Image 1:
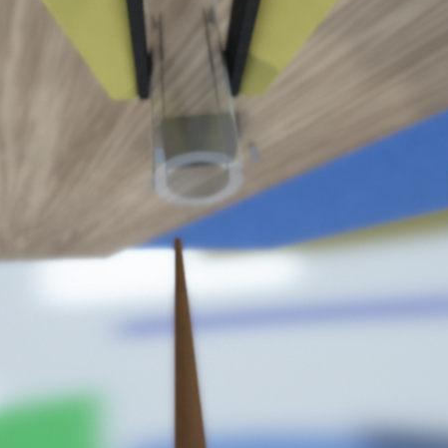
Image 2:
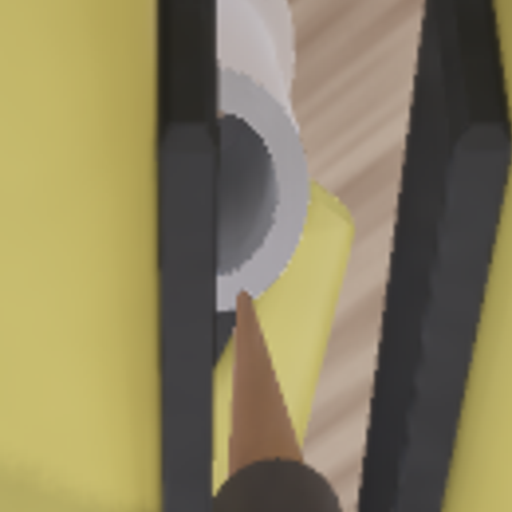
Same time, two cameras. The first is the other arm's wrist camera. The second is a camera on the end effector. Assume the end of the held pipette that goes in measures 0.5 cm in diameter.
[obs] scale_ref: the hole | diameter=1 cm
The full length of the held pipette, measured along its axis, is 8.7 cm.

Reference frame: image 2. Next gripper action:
Move the held pipette 2 mm left and 4 mm up in the image. Then push it straight in.
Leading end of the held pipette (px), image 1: (177, 239)
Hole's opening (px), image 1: (198, 181)
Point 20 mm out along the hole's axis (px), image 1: (210, 306)
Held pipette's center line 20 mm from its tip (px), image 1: (187, 398)
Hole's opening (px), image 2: (209, 196)
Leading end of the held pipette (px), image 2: (243, 298)
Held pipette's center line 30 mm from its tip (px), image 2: (263, 454)
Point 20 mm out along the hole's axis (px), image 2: (216, 272)
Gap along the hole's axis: 11 mm
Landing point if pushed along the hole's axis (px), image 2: (238, 256)
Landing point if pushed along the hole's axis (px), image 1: (173, 174)
